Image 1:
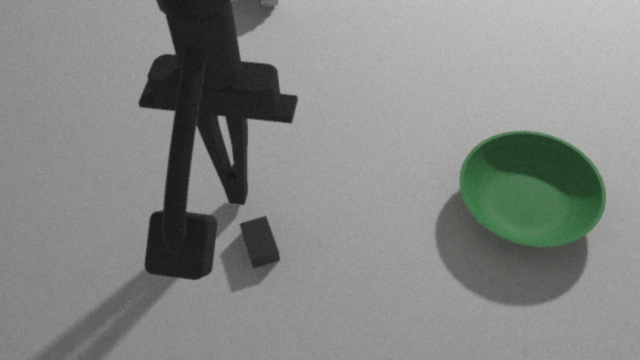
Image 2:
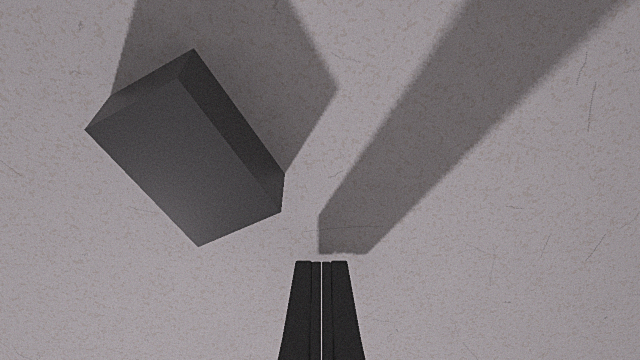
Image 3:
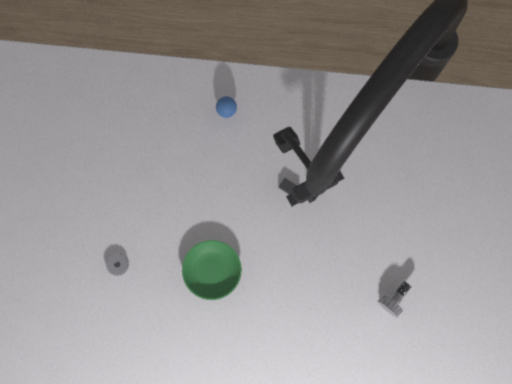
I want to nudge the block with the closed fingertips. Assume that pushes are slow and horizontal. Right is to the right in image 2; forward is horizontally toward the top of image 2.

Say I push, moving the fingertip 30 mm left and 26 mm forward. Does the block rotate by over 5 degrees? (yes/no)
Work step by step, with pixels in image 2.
The push goes from (321, 279) to (193, 202).
In image 2, it goes mostly left.
The center of mass is at (196, 154).
The push's line passes below the center of mass.
Pushing left, below the center of mass, turns it clockwise.
Answer: yes

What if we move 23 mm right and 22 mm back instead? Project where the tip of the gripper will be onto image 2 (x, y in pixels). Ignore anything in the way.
(400, 331)

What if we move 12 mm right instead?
(365, 279)

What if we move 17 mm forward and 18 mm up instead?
(321, 291)
